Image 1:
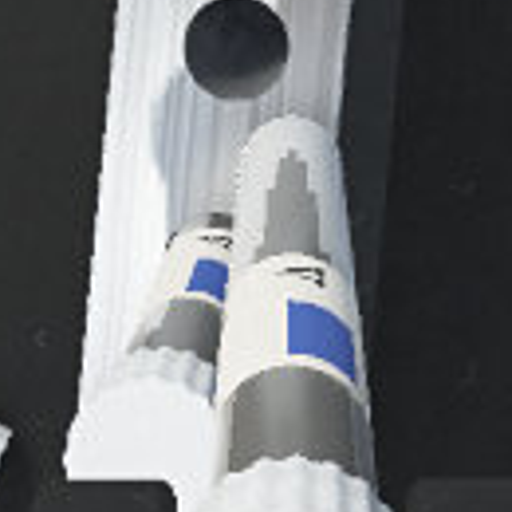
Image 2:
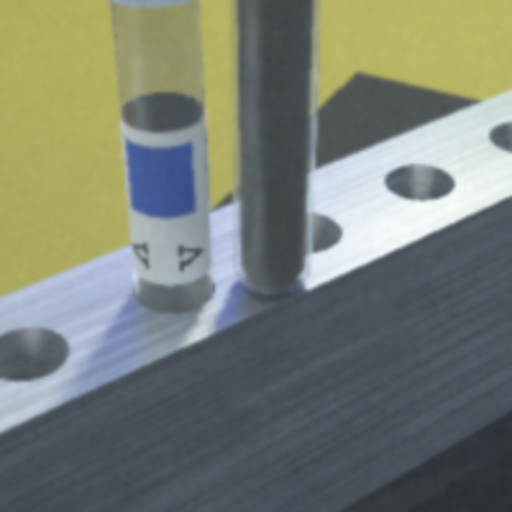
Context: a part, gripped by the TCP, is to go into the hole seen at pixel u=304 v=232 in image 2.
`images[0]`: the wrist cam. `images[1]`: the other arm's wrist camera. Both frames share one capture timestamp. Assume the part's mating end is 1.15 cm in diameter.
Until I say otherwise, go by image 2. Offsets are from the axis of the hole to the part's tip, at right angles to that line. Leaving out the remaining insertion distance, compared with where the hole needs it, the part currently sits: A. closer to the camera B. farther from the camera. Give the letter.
A

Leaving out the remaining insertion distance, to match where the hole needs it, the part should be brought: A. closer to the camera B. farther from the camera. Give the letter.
B

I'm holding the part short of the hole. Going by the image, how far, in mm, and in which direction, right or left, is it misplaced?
4.9 mm, left

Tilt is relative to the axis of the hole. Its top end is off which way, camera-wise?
Toward the camera.
